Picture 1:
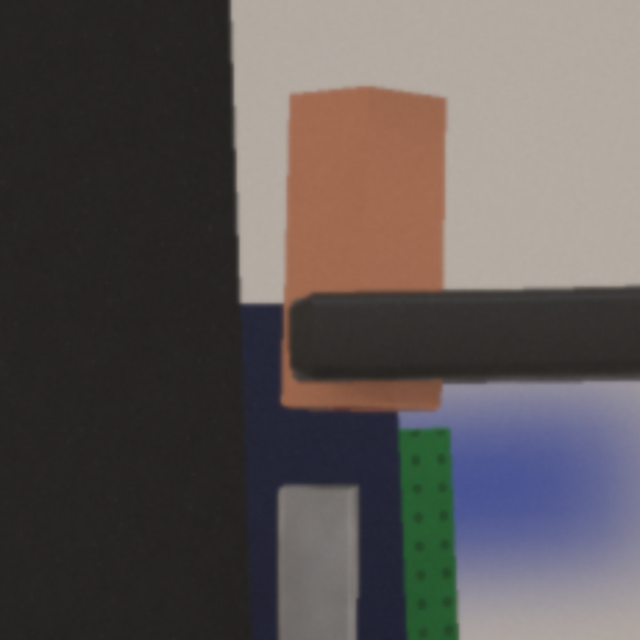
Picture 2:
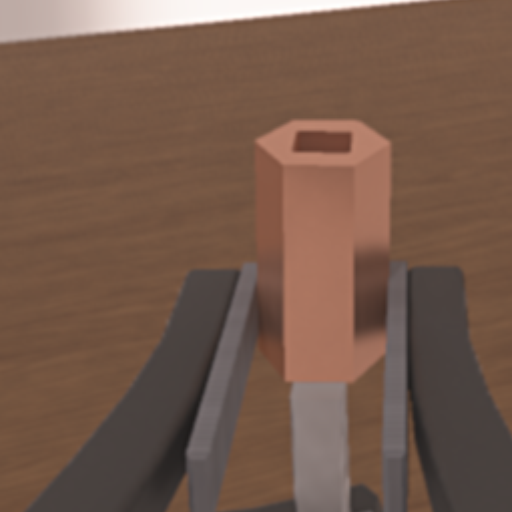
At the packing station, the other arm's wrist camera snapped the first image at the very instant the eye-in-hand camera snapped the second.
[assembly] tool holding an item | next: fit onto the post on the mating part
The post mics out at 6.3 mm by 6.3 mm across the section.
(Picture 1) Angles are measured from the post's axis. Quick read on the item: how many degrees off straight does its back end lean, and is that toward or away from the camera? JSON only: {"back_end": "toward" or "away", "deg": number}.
{"back_end": "away", "deg": 2}
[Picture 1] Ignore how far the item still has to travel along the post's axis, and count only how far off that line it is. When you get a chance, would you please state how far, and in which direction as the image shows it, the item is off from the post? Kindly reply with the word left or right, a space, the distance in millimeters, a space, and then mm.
right 4 mm
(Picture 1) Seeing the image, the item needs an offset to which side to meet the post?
The left
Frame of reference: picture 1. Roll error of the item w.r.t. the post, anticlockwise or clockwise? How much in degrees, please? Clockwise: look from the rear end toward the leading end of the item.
2 degrees anticlockwise
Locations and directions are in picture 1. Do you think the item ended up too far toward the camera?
No
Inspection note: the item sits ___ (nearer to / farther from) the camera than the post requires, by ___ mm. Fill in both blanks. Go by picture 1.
Farther from, 1 mm
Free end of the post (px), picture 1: (318, 487)
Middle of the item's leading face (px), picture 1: (362, 409)
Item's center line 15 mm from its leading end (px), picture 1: (365, 239)
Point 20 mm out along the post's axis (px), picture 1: (319, 257)
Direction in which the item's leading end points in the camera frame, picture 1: [-0.02, 1.00, -0.10]
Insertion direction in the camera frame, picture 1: [0.00, 1.00, -0.06]
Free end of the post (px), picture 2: (318, 384)
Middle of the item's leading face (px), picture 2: (323, 351)
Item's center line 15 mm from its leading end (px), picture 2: (322, 237)
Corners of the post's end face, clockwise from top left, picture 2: (296, 370), (345, 371), (341, 399), (289, 399)
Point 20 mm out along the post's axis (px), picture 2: (312, 236)
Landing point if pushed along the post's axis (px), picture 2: (324, 401)
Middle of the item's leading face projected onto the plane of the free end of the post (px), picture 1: (362, 486)
